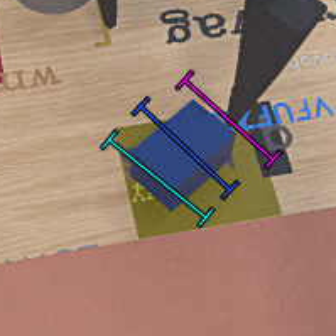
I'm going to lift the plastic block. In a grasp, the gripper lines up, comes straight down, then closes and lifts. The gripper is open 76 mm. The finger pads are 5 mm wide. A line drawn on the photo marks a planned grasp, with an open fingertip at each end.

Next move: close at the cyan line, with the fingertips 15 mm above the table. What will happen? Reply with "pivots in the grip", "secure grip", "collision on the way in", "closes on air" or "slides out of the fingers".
secure grip
